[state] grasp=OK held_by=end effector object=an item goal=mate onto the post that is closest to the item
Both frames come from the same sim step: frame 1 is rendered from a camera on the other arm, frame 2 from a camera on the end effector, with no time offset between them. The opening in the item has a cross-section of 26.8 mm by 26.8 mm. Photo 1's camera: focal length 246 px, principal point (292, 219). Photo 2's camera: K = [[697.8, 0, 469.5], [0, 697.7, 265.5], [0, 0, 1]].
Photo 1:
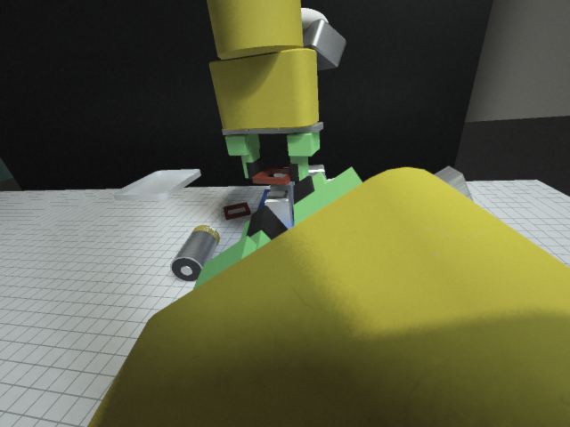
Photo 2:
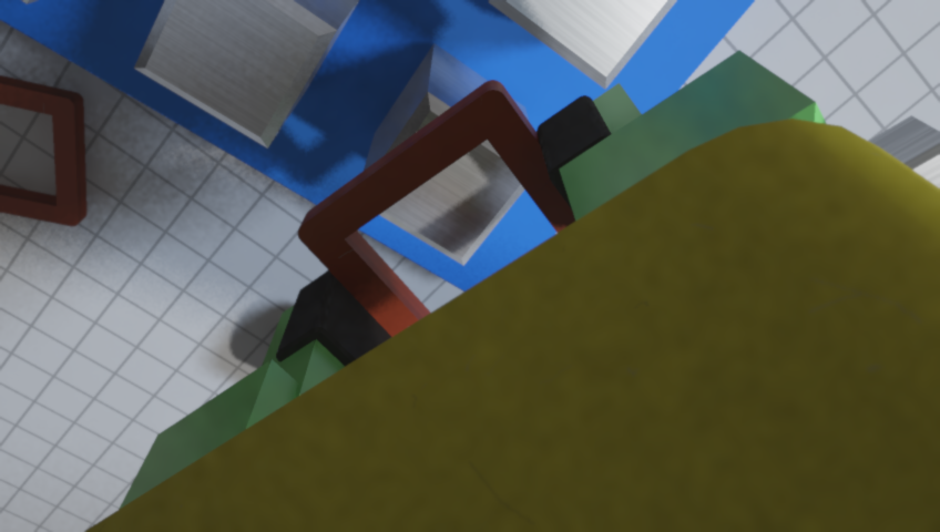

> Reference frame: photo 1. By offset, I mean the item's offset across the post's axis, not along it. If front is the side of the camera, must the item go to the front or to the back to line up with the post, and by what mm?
To the back, 3.2 mm.
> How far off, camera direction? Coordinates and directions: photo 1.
3.2 mm too close to the camera.
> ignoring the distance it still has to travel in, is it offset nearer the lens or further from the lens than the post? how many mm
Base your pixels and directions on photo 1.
nearer the lens, 3.2 mm
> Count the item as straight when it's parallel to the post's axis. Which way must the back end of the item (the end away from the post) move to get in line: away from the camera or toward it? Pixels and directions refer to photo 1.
Toward it
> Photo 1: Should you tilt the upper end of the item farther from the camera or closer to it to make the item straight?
closer
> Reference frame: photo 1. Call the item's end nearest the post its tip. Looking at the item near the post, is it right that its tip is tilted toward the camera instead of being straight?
Yes
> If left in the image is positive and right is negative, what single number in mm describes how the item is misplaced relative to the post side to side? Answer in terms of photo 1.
-1.7 mm
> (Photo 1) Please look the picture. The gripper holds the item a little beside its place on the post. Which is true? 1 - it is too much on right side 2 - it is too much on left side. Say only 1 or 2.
1
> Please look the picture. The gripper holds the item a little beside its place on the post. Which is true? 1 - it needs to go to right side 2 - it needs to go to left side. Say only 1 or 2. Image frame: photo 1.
2
